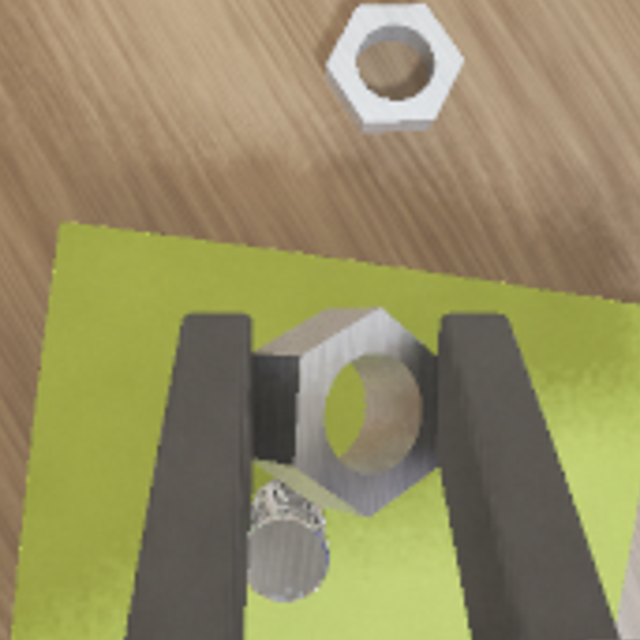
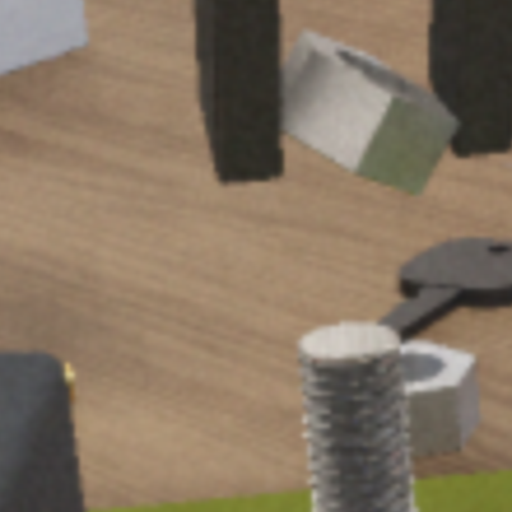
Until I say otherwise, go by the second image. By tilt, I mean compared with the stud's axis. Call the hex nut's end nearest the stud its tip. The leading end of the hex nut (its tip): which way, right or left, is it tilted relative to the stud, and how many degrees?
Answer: Left, 32°
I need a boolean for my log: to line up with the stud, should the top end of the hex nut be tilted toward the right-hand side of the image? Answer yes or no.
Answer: no
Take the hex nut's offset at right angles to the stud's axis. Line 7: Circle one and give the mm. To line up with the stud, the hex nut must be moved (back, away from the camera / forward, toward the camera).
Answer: Forward, toward the camera, 21.5 mm
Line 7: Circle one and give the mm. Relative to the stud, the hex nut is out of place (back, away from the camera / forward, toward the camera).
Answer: Back, away from the camera, 21.5 mm
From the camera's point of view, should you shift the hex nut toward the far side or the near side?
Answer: The near side
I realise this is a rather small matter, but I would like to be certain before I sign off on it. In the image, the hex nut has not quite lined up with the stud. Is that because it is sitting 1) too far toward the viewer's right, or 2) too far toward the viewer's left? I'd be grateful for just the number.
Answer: 1
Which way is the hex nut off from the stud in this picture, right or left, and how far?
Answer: Right, 1.3 mm
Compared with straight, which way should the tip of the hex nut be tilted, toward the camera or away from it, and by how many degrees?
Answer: Away from the camera, 5°
